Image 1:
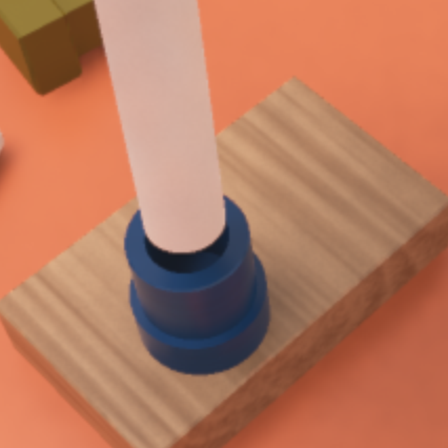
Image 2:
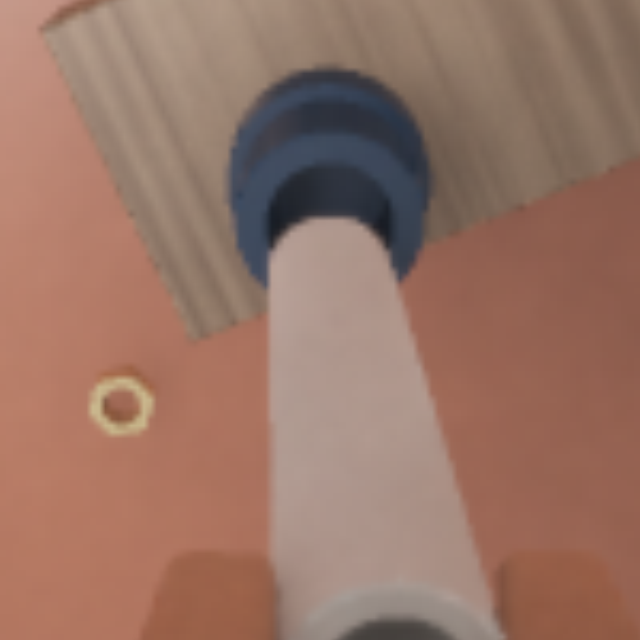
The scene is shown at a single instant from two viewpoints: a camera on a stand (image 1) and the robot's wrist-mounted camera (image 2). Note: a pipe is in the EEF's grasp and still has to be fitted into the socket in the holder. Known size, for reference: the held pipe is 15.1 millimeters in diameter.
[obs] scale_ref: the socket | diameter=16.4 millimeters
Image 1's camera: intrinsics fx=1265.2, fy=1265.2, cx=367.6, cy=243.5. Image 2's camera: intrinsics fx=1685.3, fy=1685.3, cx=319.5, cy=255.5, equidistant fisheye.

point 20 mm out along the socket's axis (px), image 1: (173, 176)
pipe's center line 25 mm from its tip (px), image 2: (338, 336)
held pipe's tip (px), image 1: (184, 219)
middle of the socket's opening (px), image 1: (187, 237)
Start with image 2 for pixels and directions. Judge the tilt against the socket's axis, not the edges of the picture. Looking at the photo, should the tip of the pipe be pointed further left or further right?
It should be pointed further right.
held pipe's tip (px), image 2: (329, 276)
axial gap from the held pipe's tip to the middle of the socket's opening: 11 mm
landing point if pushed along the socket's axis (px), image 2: (328, 249)
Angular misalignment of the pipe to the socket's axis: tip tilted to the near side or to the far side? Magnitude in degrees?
3.5° to the far side
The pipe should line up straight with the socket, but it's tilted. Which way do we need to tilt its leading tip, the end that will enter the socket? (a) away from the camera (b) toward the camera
b
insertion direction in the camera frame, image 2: [0.00, -0.30, 0.95]
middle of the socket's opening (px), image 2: (330, 224)
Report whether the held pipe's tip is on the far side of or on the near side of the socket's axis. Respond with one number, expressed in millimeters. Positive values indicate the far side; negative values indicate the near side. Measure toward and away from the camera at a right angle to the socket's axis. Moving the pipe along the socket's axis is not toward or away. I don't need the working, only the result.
3
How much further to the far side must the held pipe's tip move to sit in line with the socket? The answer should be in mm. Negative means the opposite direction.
-3
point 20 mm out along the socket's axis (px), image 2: (331, 274)
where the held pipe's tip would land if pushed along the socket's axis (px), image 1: (191, 251)
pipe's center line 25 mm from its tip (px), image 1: (168, 129)
